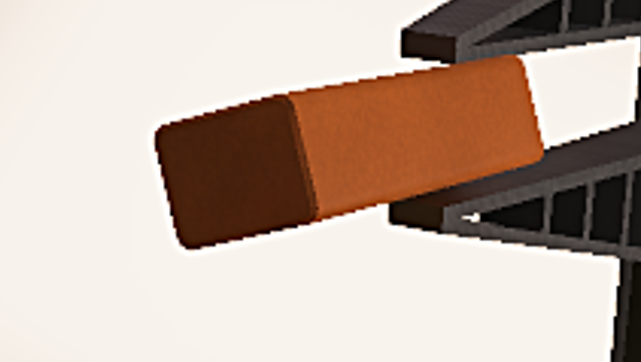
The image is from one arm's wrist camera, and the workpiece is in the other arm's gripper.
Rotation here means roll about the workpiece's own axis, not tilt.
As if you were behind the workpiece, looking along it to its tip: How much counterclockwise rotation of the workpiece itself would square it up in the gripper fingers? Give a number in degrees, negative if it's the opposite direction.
20
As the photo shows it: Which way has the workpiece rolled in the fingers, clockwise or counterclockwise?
Counterclockwise
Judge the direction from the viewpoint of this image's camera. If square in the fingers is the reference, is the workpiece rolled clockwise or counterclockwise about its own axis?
Counterclockwise
